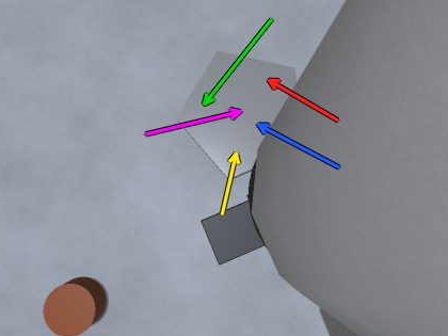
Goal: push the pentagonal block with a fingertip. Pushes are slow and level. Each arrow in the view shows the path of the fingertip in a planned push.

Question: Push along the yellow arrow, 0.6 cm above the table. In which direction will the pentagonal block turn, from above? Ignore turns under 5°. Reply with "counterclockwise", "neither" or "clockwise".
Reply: neither
